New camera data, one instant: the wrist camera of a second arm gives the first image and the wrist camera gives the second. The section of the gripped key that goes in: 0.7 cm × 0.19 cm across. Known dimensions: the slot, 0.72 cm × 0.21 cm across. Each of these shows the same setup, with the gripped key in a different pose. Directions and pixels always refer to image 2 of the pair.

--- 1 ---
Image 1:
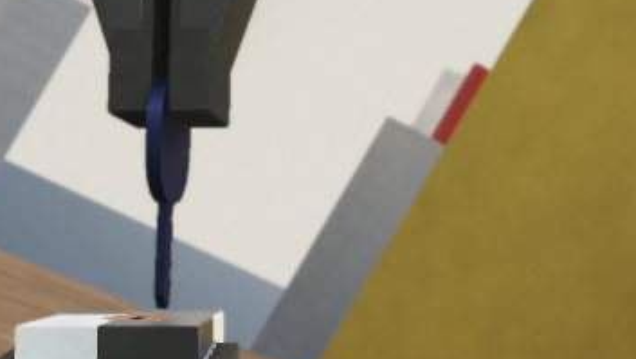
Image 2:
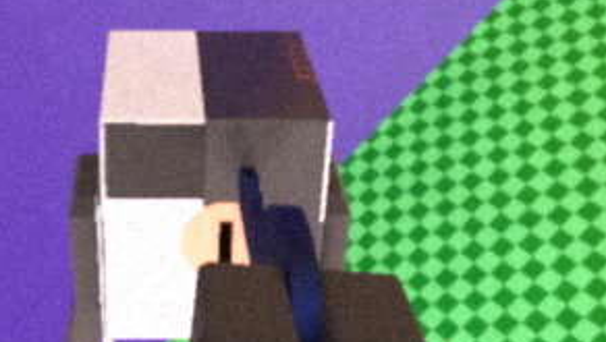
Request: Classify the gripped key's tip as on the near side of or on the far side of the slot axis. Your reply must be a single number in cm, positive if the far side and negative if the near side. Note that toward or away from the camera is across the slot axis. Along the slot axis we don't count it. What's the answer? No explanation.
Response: -1.1
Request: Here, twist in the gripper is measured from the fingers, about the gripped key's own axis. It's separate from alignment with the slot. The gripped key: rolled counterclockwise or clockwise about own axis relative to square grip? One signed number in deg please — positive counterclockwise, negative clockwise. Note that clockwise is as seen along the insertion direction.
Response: 0.0
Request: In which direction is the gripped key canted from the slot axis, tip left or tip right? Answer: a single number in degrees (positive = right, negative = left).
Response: -1.4
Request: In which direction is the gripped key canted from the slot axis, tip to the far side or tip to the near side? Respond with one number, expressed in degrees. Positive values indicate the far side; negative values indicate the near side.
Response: -2.1
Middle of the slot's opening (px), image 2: (225,242)
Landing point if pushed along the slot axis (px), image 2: (245,170)

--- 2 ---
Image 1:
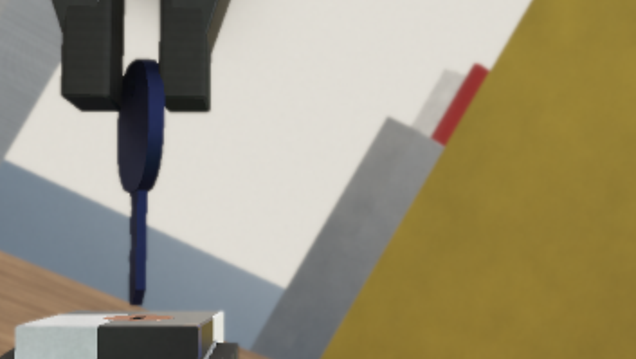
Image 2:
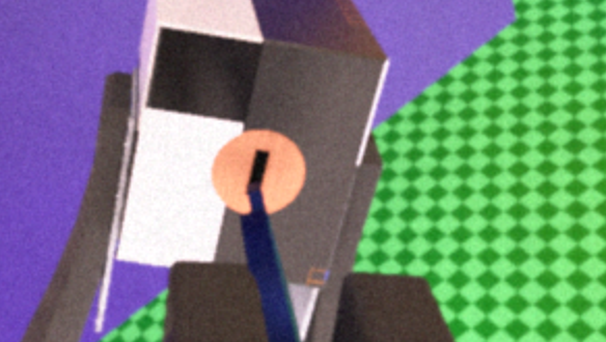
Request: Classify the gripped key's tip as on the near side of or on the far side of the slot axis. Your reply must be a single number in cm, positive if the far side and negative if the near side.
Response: 0.1
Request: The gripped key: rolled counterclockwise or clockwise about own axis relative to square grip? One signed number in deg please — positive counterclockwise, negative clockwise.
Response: 20.3
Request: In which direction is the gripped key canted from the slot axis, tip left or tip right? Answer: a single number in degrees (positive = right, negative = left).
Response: 0.0
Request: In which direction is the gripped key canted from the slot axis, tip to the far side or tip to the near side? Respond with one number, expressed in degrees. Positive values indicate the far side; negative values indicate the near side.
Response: 0.0
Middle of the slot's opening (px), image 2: (257,173)
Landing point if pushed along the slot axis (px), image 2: (253,182)

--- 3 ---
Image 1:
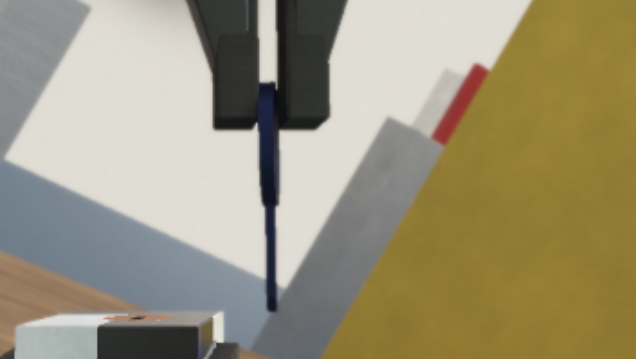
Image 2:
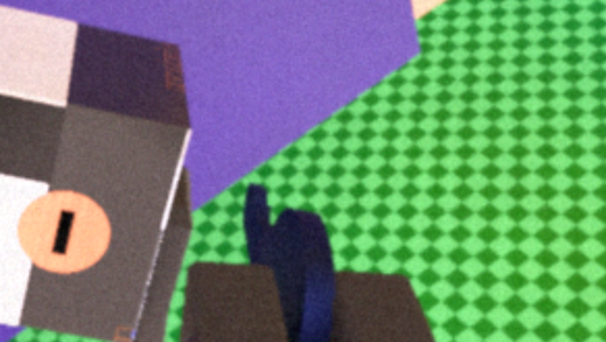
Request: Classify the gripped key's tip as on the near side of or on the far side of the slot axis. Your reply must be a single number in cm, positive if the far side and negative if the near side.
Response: -0.5
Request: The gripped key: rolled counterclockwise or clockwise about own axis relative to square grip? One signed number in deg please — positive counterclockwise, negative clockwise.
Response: -8.1
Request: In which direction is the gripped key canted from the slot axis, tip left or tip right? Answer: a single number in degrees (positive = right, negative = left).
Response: 1.3
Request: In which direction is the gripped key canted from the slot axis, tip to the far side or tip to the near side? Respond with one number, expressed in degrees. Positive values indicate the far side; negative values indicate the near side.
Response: 0.4
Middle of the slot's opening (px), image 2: (63,232)
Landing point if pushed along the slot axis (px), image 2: (253,188)
